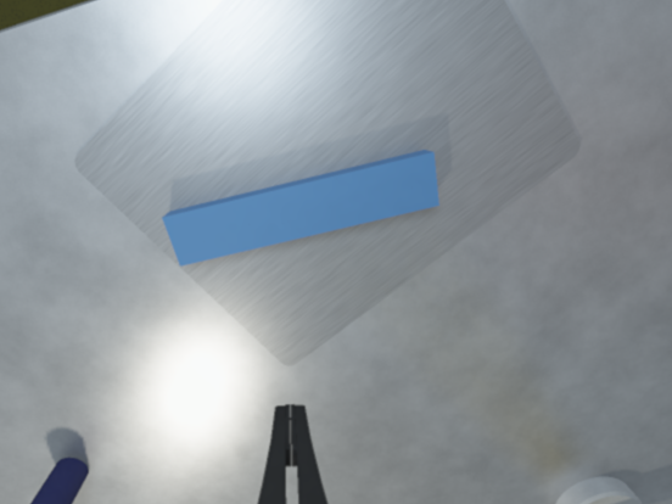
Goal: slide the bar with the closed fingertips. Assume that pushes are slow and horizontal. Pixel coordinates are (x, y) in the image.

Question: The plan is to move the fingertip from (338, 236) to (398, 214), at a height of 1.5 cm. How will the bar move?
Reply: It slides along with almost no turn.
